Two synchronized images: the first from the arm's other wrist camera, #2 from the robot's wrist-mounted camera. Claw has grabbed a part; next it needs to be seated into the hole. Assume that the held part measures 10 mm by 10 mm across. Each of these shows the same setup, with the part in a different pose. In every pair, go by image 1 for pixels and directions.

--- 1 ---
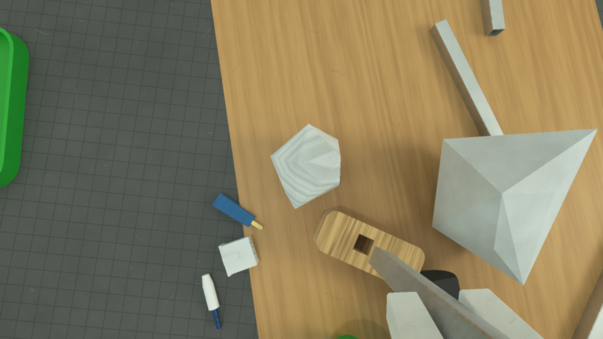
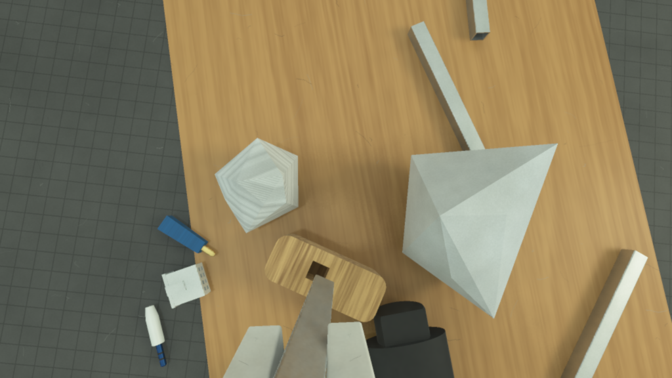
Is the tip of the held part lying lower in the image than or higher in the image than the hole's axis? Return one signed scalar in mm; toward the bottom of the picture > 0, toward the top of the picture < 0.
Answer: 3

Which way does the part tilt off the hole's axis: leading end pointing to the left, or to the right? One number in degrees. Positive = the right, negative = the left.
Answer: 3

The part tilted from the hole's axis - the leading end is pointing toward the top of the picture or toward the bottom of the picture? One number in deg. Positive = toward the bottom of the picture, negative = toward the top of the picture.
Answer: -1

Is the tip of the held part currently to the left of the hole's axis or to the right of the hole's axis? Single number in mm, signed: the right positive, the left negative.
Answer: 2

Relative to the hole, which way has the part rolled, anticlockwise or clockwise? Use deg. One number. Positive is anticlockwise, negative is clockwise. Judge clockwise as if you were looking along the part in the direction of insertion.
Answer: 1

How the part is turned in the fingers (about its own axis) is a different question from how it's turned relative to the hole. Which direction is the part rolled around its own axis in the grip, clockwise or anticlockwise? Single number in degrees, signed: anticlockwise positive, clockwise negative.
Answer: -26
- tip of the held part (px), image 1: x=380, y=258
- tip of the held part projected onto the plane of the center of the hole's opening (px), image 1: x=367, y=249

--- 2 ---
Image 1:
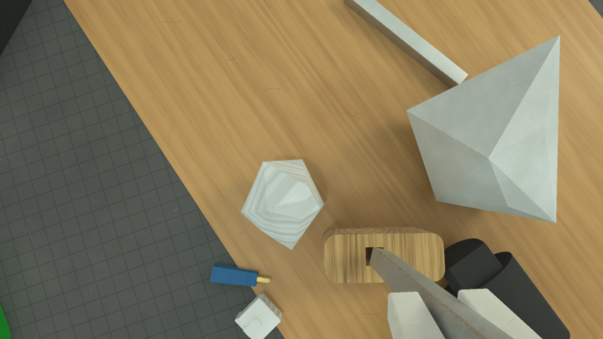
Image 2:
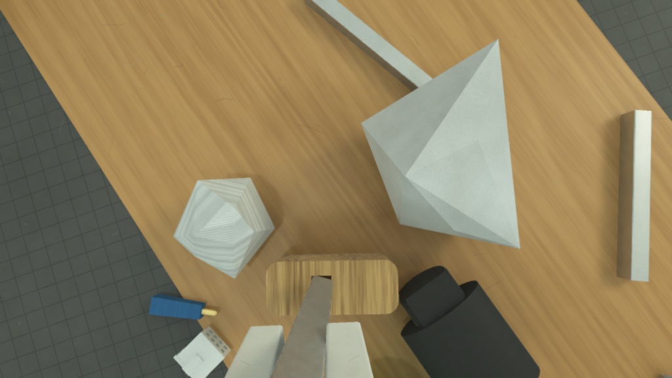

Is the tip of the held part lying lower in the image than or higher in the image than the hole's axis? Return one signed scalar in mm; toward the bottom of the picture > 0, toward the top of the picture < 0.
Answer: -1

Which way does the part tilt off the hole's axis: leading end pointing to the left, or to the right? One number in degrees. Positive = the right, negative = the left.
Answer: 0

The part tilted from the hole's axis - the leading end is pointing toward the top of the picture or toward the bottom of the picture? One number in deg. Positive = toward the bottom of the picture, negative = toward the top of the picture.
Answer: 0

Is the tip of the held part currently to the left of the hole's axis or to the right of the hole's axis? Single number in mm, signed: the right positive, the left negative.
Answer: 1

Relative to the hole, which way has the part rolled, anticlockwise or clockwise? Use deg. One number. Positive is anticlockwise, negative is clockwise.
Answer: -16

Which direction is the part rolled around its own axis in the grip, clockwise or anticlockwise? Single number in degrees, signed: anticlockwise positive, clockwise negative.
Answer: -17
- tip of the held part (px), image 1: x=380, y=258
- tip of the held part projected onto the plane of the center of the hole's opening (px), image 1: x=375, y=254

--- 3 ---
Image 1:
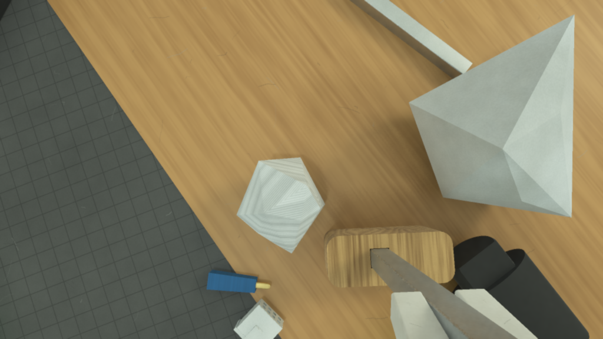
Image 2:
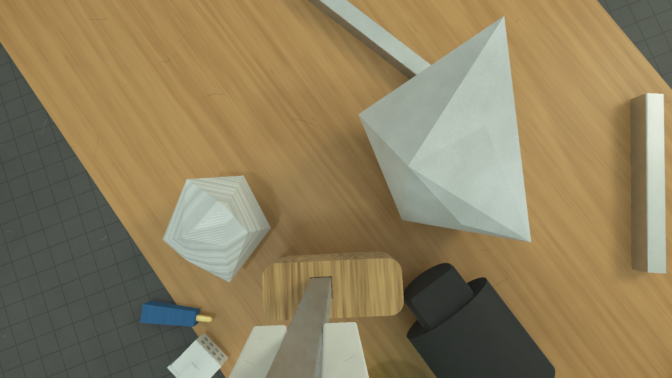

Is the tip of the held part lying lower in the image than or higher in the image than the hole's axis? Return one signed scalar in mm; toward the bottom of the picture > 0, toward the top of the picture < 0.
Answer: 0

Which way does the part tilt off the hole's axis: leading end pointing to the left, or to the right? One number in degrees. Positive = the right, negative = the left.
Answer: 0

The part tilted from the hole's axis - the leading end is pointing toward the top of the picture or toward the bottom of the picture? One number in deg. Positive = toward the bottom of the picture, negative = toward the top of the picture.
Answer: 0

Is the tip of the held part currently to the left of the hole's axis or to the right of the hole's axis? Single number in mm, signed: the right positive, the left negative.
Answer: 0

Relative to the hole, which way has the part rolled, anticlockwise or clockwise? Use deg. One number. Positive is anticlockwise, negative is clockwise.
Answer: 0

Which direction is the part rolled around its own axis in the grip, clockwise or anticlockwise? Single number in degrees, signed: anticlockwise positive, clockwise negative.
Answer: 0
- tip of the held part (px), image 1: x=380, y=258
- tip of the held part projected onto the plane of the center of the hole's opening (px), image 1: x=380, y=258

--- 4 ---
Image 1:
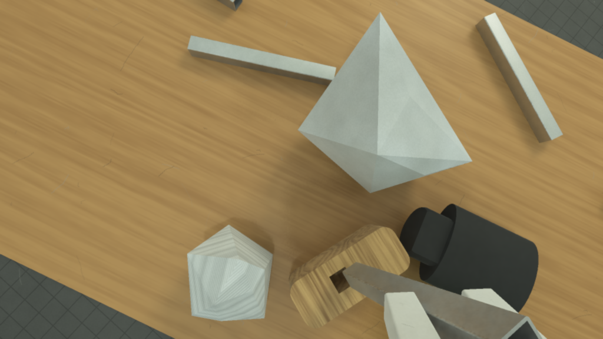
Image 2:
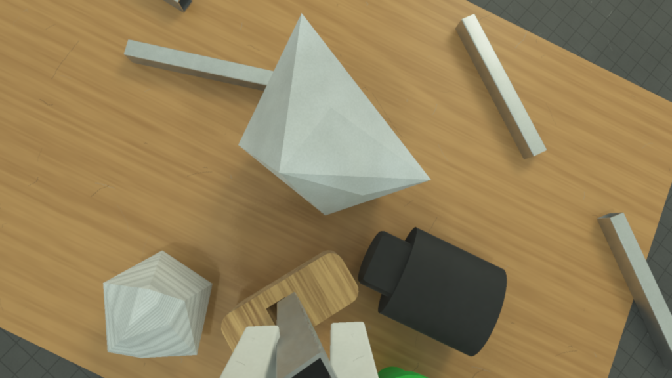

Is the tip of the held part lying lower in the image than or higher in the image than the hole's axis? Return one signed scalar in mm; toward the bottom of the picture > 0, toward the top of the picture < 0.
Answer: -4

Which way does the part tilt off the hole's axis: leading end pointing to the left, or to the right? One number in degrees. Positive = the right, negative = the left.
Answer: -6

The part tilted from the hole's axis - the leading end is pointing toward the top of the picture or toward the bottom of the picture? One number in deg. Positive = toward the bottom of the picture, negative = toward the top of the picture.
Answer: 4

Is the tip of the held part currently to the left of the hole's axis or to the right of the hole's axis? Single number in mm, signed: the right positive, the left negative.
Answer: 5

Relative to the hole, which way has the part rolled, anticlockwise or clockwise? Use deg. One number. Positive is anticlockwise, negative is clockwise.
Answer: -1

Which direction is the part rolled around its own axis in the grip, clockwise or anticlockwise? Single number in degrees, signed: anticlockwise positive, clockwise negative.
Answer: 28
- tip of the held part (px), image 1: x=354, y=274
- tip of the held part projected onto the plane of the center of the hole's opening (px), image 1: x=351, y=272

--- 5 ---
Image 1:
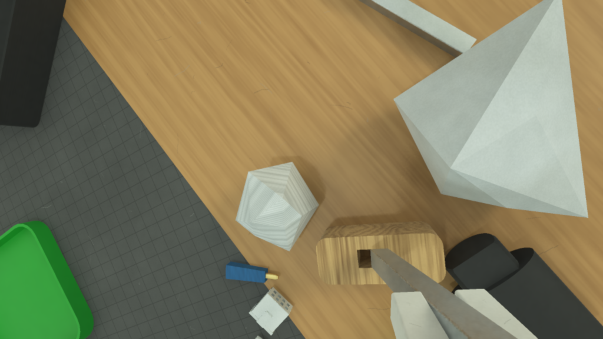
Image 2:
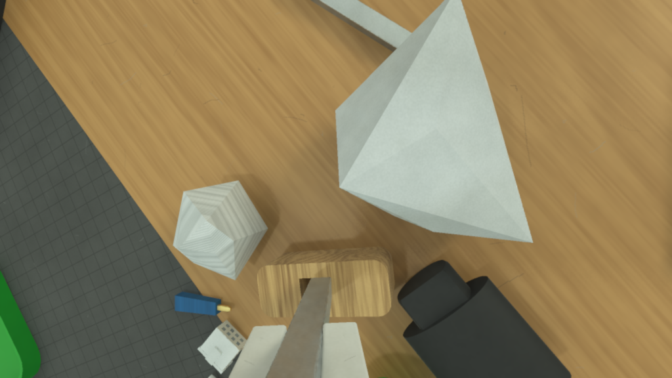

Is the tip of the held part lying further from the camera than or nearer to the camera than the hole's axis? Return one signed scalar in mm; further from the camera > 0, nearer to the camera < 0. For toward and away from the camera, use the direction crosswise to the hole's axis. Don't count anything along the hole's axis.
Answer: -2

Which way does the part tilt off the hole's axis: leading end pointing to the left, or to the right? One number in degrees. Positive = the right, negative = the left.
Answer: -13

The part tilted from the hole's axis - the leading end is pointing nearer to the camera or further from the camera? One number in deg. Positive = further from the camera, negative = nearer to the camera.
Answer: 7

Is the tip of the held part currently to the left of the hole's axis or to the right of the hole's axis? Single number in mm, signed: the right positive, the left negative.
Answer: 7

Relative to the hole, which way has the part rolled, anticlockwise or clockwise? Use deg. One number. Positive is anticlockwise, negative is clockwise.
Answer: -3

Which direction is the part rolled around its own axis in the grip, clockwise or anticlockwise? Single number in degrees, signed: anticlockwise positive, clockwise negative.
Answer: 0
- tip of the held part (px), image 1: x=380, y=258
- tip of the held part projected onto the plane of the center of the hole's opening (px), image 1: x=380, y=256

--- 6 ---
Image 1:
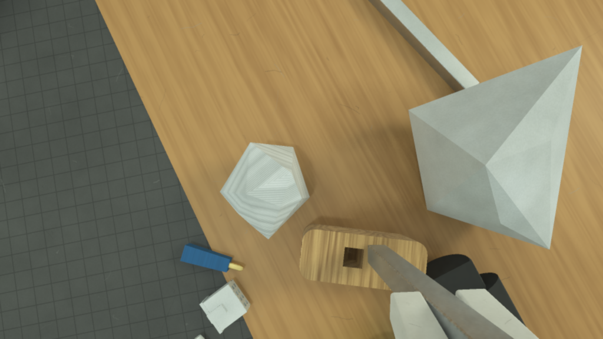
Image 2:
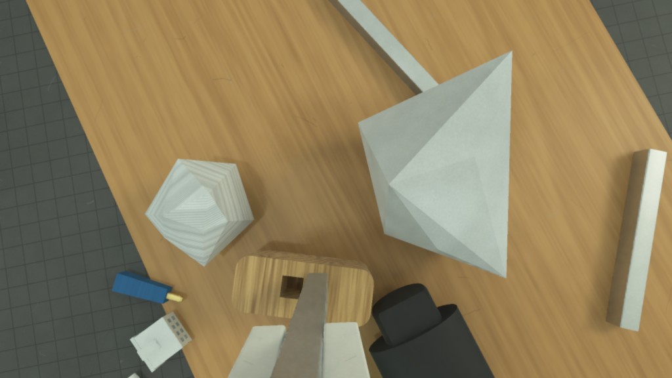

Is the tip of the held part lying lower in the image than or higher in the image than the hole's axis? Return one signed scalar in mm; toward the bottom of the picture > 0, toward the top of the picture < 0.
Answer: -2

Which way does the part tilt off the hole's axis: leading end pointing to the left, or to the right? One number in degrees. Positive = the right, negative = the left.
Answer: -1

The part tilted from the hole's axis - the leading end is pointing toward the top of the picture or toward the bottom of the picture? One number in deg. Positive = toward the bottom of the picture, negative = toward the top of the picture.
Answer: -2

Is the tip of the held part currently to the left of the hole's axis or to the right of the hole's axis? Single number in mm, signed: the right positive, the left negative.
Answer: 13

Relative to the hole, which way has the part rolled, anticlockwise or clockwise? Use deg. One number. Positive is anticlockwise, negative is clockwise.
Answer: 7

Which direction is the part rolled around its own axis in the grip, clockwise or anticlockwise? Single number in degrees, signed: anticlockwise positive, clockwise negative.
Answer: -3
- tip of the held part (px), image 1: x=376, y=254
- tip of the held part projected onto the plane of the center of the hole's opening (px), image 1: x=376, y=253
